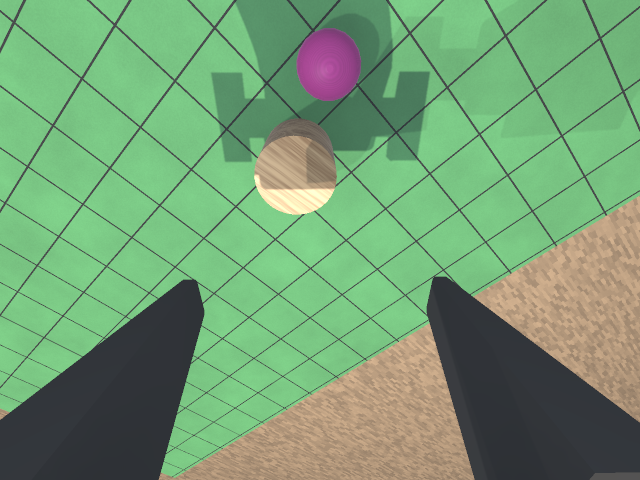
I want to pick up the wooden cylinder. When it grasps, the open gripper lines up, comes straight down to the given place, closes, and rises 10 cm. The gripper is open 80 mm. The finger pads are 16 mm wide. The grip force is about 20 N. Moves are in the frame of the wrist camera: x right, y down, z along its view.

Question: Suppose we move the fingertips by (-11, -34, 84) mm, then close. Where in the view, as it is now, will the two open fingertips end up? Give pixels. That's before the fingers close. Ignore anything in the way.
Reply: (233, 216) and (365, 215)

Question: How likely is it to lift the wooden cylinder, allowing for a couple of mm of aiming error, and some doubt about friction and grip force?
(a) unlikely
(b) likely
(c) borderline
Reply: a

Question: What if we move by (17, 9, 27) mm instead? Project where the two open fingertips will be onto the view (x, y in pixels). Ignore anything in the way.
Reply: (262, 305) and (447, 303)

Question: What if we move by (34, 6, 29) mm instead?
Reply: (303, 297) and (485, 295)

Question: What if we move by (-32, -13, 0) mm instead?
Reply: (110, 258) and (339, 256)

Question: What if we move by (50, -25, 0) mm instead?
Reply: (343, 225) and (571, 223)
